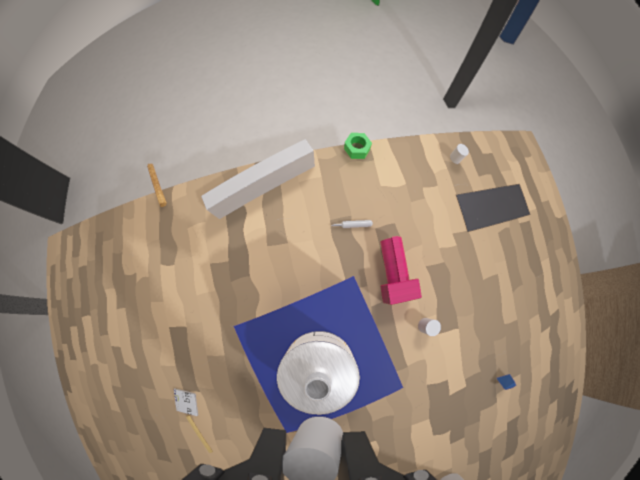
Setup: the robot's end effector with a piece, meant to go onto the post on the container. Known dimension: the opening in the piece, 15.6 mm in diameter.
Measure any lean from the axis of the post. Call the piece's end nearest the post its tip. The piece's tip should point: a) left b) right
a
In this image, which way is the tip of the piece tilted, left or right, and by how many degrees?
Right, 8 degrees
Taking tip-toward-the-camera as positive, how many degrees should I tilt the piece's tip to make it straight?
4 degrees
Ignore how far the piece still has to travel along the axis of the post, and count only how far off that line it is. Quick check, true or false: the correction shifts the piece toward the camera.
True
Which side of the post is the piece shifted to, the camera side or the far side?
The far side, 6 mm.
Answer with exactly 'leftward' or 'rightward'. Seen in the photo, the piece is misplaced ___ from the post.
rightward
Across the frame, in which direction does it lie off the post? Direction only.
right
